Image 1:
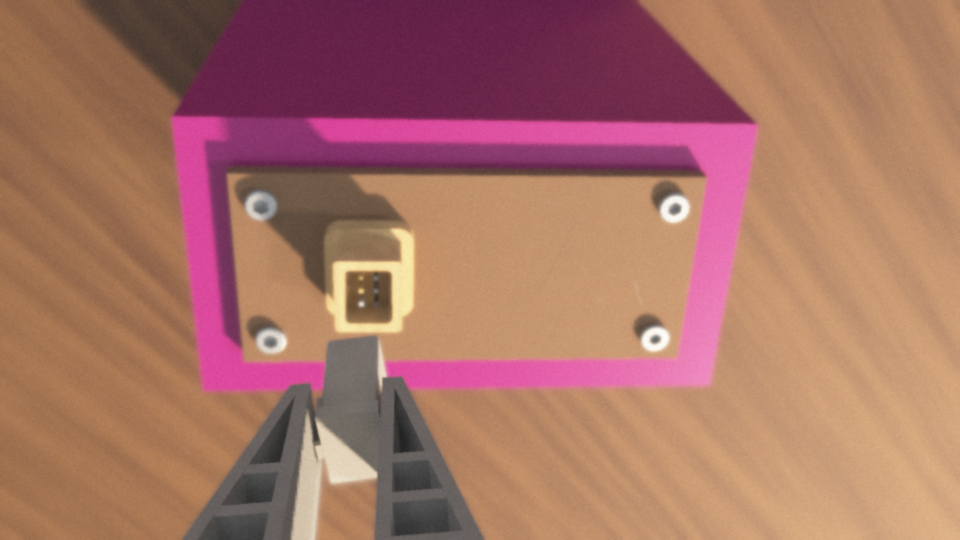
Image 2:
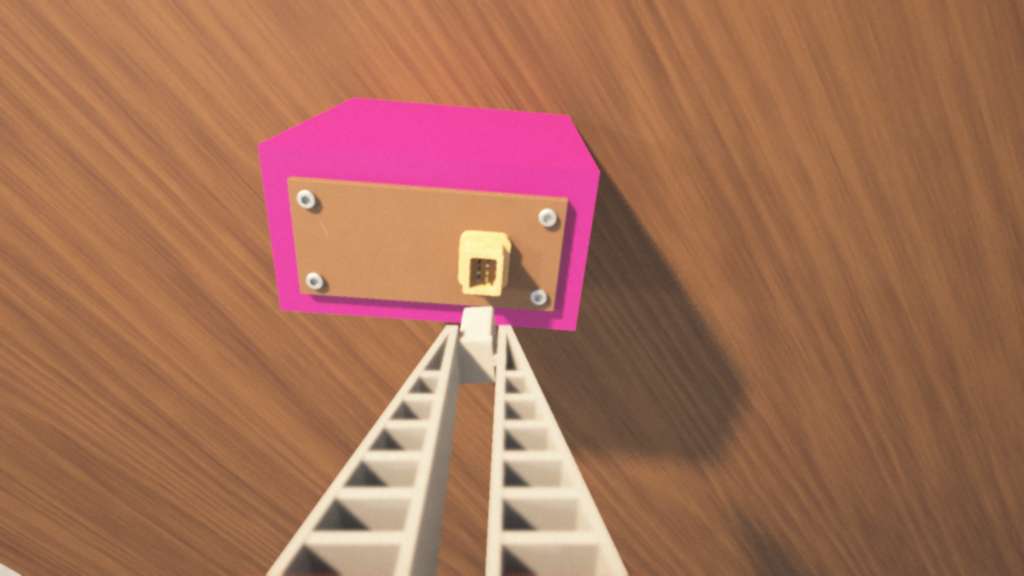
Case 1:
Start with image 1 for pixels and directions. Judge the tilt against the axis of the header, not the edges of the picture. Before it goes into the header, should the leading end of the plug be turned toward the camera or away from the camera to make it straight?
away
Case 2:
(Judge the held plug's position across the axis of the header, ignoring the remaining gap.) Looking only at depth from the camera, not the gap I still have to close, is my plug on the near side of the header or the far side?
It's on the near side.
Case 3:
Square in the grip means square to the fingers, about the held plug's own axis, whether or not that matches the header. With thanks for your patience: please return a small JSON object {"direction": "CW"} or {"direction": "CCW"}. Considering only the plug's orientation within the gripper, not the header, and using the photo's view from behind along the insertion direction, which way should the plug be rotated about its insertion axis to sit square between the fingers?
{"direction": "CW"}
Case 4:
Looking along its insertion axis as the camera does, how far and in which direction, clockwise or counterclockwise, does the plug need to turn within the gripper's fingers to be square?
It needs to turn 4° clockwise in the fingers.
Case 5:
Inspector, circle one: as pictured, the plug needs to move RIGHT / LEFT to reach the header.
Right
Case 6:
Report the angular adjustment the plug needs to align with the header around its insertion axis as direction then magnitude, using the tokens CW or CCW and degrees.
CW 8
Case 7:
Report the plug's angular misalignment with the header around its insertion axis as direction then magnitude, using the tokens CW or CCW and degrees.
CCW 8
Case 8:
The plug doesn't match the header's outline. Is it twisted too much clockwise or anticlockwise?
anticlockwise
